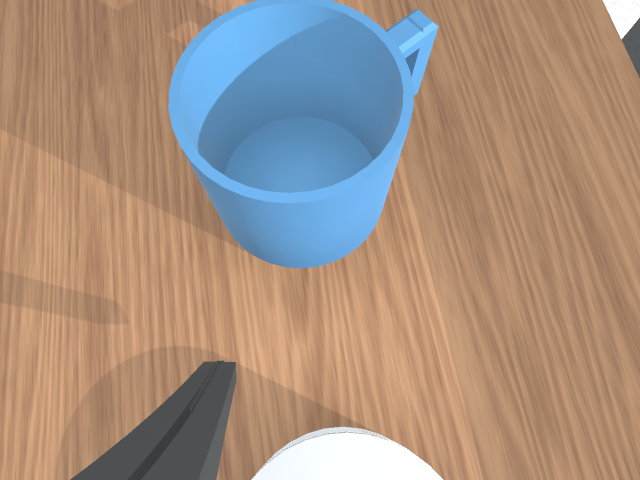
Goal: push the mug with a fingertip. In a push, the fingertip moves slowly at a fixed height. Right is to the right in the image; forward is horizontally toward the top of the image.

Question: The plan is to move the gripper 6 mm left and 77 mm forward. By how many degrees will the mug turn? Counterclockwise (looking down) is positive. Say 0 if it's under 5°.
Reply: -19

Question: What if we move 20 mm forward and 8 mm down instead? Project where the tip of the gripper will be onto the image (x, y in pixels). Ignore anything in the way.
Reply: [228, 319]
